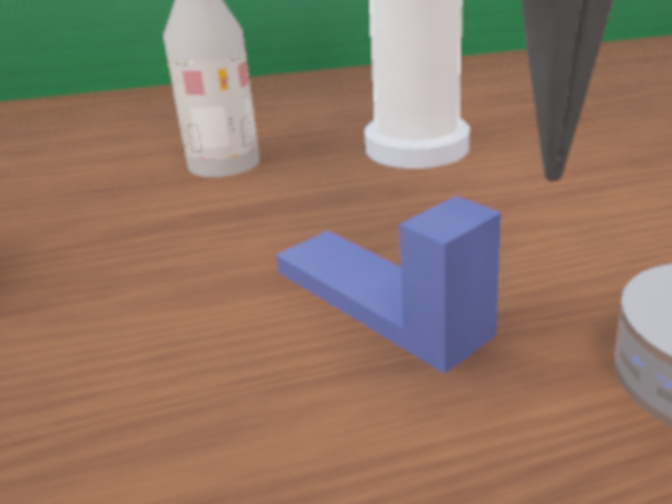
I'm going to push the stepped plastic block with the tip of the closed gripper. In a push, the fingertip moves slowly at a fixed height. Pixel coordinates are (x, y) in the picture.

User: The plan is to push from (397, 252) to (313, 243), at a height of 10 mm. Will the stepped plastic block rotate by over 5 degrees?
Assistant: Yes.
